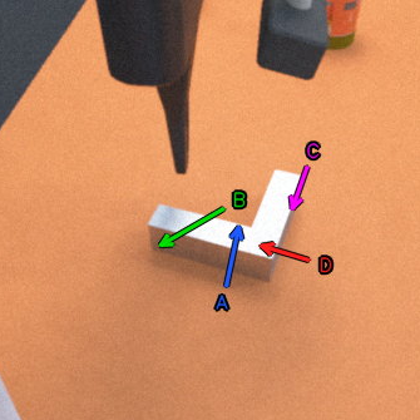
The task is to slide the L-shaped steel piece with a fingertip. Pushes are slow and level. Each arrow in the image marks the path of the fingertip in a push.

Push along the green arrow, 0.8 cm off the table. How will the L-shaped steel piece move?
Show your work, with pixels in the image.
The push goes from [223, 209] to [161, 245].
In the image, it goes mostly left.
The center of mass is at [239, 231].
The push's line passes above the center of mass.
Pushing left, above the center of mass, turns it counterclockwise.
Answer: It slides, and turns counterclockwise by about 25° (seen from above).
